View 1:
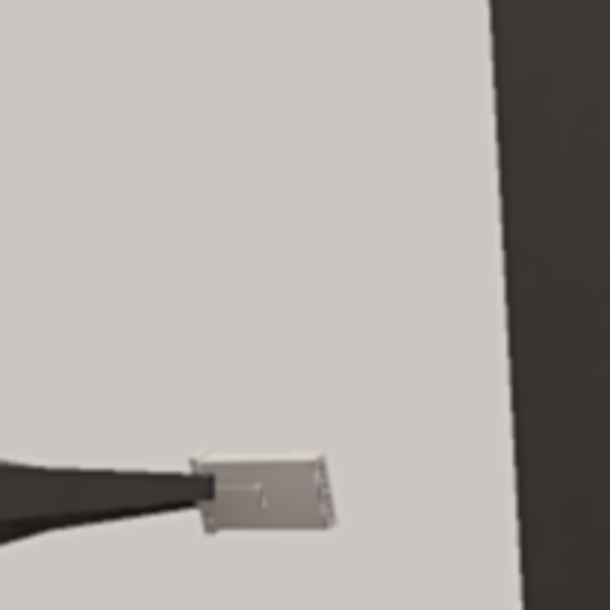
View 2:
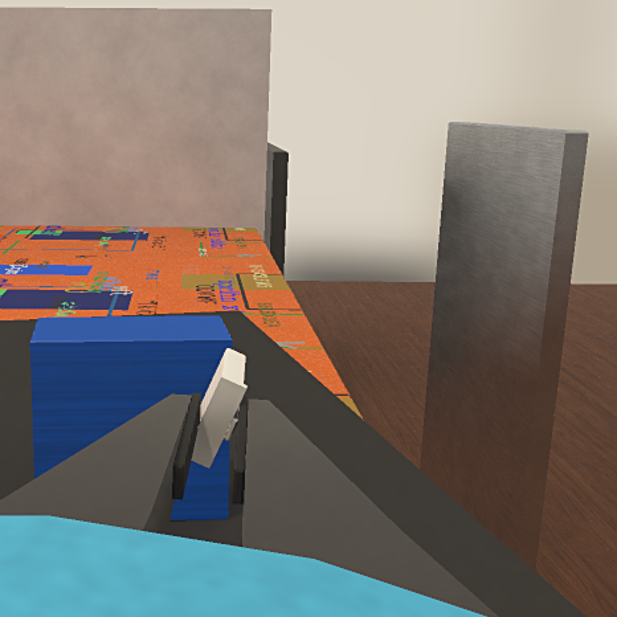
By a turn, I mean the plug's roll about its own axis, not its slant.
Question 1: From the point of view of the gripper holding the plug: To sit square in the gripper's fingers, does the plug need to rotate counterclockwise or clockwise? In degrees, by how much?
Counterclockwise, 21°

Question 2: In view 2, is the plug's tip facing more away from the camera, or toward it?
Away
